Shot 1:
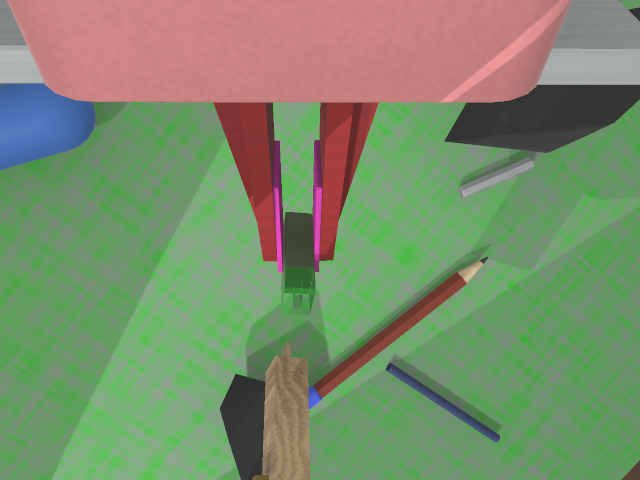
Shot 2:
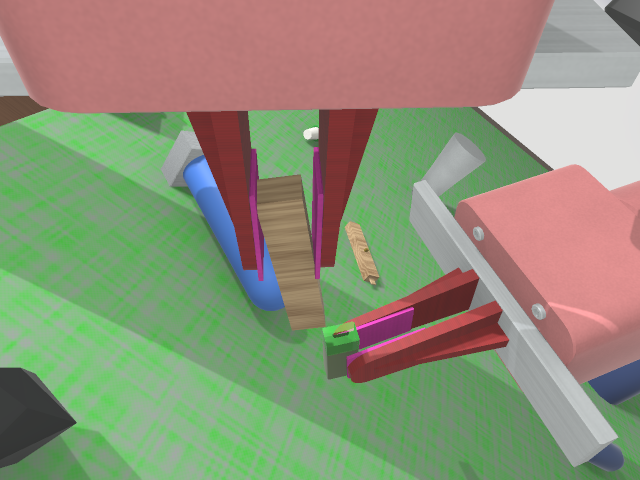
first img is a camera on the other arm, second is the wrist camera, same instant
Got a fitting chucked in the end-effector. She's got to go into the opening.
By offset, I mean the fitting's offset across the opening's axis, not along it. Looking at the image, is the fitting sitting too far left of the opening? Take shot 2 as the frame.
Yes
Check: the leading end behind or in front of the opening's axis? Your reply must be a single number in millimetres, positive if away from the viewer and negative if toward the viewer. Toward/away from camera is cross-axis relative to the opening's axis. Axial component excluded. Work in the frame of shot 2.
-0.3
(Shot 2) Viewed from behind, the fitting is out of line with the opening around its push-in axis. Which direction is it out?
Clockwise
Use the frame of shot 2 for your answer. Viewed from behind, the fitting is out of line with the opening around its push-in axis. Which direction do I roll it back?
Counterclockwise
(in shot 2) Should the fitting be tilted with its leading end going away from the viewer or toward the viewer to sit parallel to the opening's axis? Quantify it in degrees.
1° toward
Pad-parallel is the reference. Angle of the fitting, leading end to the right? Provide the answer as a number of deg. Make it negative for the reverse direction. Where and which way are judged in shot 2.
7
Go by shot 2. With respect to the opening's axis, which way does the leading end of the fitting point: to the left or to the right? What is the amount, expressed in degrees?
4° right
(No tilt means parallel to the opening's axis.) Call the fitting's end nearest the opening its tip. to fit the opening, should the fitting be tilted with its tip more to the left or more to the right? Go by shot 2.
left
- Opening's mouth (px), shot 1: (297, 301)
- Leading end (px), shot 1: (286, 346)
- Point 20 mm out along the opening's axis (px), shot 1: (299, 384)
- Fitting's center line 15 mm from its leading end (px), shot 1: (285, 410)
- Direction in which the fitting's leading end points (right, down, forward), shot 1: [-0.03, -0.79, 0.61]
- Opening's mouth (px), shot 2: (340, 334)
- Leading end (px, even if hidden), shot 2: (310, 325)
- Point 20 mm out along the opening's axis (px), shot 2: (341, 299)
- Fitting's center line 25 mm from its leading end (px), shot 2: (299, 279)
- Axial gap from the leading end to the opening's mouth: 6.2 mm
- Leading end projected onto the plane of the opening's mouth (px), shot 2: (310, 335)
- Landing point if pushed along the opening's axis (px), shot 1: (286, 323)
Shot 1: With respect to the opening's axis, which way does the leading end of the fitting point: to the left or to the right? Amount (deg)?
0°
